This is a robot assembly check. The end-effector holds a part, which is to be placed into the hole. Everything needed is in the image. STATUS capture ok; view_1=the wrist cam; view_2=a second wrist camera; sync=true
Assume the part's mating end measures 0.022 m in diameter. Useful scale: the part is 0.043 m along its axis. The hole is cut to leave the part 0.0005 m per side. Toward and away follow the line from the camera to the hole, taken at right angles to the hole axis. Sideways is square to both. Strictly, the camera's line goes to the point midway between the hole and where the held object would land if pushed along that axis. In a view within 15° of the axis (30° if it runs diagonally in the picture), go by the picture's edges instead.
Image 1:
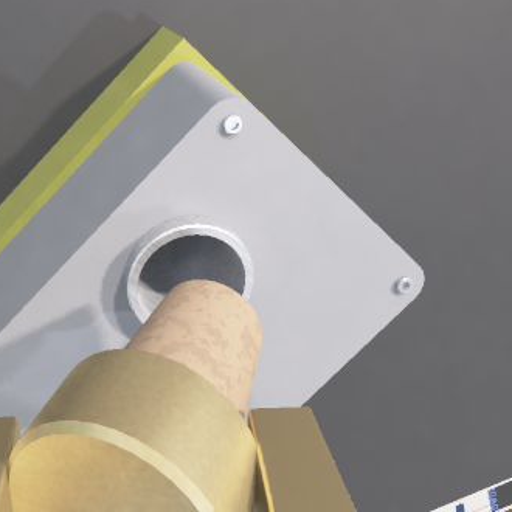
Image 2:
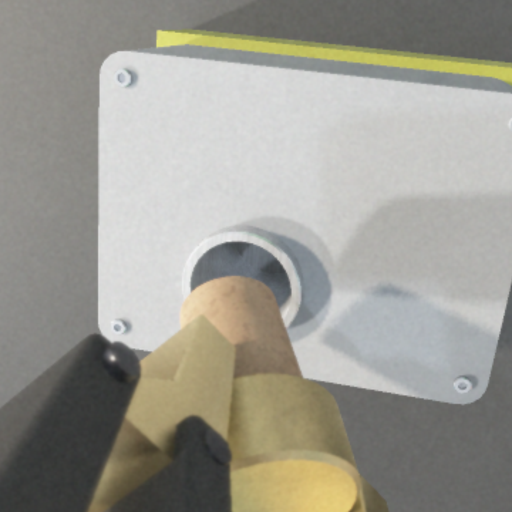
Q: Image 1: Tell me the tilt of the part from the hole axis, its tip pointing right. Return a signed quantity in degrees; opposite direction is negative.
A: 29
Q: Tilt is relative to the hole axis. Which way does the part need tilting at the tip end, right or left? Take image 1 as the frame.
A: Left
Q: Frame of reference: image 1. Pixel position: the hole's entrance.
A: (192, 285)
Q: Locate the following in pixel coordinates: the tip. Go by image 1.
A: (209, 326)
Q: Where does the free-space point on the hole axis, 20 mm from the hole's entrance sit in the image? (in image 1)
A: (218, 345)
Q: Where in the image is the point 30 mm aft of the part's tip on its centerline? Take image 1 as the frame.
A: (149, 450)
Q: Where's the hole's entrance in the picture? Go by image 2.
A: (240, 290)
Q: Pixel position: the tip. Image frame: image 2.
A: (228, 311)
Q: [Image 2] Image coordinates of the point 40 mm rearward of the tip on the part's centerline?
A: (263, 493)
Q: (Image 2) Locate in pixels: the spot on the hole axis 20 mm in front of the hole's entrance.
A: (217, 328)
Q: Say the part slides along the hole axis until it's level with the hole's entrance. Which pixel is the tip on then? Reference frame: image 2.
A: (242, 287)
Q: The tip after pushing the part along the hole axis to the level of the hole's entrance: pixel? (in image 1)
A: (193, 288)
